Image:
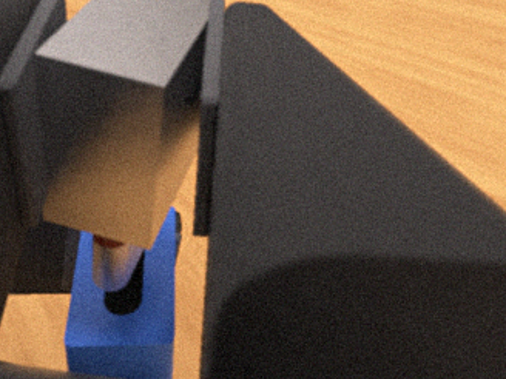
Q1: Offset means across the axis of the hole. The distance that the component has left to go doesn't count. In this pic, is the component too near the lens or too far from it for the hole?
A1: Too near
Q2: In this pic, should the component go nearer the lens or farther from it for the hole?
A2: Farther
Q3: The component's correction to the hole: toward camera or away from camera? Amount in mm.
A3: Away from camera, 3 mm.
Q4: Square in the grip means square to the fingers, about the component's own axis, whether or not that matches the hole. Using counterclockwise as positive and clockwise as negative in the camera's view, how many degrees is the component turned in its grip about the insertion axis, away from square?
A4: -14°
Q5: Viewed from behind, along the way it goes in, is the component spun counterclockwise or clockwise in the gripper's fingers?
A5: clockwise
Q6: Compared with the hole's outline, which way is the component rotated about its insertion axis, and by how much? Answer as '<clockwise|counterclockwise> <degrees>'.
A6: clockwise 18
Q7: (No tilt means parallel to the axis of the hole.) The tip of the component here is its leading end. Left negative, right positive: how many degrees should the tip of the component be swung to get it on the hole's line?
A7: 3°
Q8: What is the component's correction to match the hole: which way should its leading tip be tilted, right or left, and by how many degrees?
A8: Right, 3 degrees
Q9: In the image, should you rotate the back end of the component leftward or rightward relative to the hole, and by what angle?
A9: Leftward, 3°
